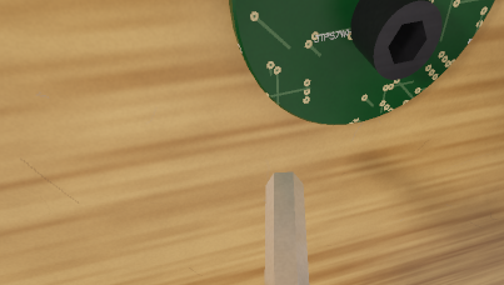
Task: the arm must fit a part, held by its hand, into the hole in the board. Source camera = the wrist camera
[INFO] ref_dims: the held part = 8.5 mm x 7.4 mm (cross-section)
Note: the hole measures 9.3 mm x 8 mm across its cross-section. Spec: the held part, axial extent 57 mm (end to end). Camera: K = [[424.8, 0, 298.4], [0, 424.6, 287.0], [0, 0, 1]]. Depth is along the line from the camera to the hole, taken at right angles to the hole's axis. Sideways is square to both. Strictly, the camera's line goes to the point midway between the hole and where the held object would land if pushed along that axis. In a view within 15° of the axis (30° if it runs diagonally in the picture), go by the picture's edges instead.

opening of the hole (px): (407, 43)
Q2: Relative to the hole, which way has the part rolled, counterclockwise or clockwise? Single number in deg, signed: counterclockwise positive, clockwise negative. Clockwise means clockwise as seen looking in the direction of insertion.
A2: 3
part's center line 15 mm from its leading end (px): (285, 234)
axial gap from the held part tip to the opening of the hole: 0.9 cm
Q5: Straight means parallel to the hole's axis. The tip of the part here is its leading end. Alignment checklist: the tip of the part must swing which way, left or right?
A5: left
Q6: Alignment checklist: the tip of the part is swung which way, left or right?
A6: right
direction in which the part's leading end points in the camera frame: [-0.04, -0.84, 0.54]
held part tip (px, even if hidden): (284, 183)
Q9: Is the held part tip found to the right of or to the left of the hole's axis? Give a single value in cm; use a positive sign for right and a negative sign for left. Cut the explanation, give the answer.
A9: -3.8
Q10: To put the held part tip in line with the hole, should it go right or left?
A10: right
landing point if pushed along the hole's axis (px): (271, 159)
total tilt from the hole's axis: 19°
